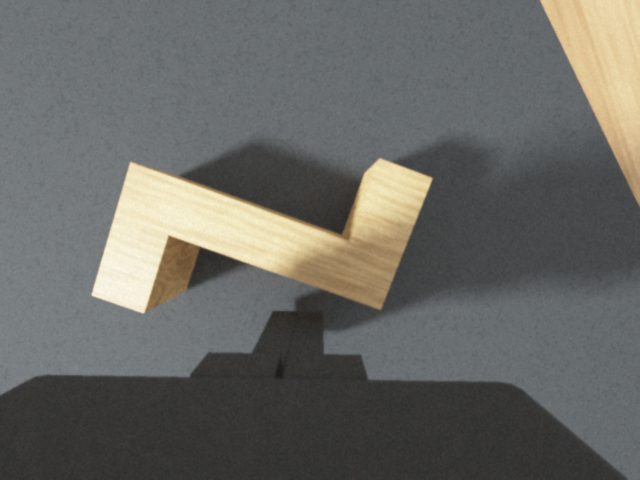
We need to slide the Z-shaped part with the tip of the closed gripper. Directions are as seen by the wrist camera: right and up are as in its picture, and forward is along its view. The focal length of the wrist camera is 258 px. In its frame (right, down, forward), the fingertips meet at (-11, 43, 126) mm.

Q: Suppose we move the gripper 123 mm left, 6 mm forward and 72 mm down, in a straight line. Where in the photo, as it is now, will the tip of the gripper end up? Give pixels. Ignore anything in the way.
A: (60, 462)

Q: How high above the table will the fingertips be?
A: 7 mm

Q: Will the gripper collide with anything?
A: No.
